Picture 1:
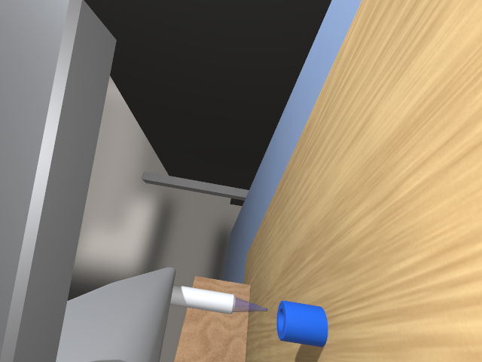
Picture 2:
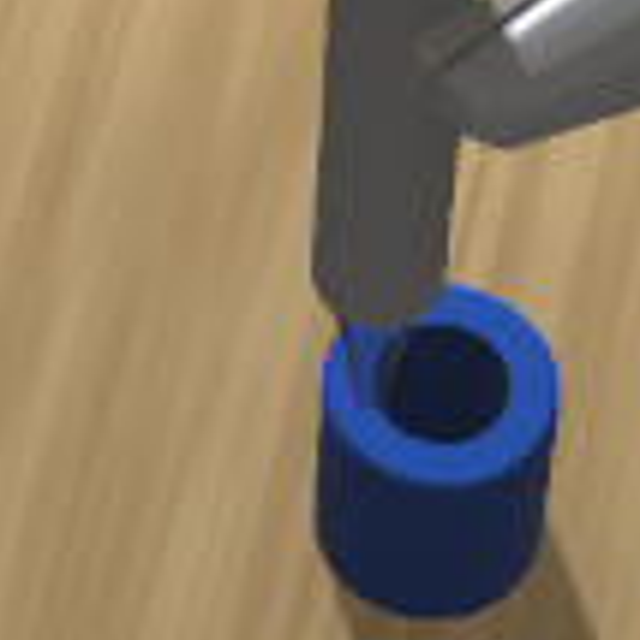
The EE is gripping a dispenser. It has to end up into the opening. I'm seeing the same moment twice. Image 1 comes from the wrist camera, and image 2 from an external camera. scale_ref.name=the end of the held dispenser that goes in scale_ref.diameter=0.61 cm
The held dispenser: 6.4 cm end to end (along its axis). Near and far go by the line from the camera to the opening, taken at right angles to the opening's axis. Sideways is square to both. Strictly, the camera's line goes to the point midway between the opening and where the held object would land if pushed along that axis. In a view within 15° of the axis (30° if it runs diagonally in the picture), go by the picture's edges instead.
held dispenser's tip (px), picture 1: [266, 309]
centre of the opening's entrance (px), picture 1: [280, 319]
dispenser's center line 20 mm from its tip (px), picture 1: [223, 302]
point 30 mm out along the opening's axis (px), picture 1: [212, 308]
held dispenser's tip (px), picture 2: [367, 404]
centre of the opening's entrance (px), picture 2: [441, 383]
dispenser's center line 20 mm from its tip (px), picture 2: [380, 236]
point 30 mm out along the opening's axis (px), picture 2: [467, 129]
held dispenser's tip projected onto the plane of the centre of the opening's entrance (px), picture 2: [363, 444]
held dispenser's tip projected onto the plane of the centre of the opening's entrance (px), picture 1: [277, 311]
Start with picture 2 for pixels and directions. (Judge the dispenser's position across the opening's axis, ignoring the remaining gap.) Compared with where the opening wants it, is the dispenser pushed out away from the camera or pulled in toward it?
Pulled in
